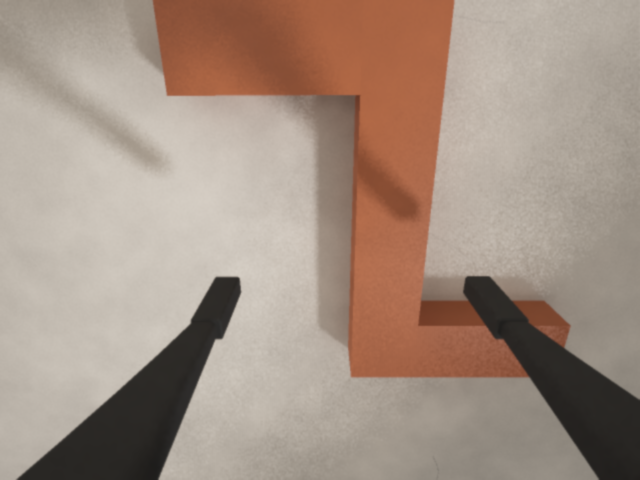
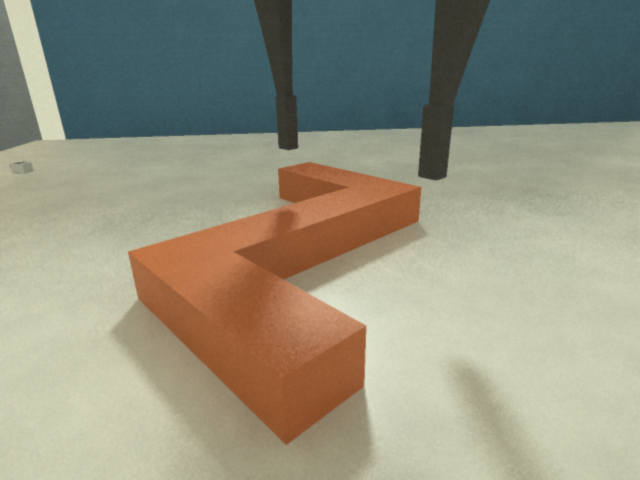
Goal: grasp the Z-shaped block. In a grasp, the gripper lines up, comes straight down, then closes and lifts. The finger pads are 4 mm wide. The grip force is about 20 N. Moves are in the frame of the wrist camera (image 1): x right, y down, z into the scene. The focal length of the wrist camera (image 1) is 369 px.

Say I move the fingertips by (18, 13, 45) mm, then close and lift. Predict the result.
It's held firmly, and lifts cleanly.

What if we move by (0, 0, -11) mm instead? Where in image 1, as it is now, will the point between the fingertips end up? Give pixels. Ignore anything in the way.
(355, 289)

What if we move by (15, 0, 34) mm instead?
(378, 275)

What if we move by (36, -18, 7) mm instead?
(448, 233)

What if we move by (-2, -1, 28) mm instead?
(342, 274)

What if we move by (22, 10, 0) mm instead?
(414, 312)

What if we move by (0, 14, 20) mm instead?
(347, 313)

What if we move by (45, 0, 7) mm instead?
(472, 281)
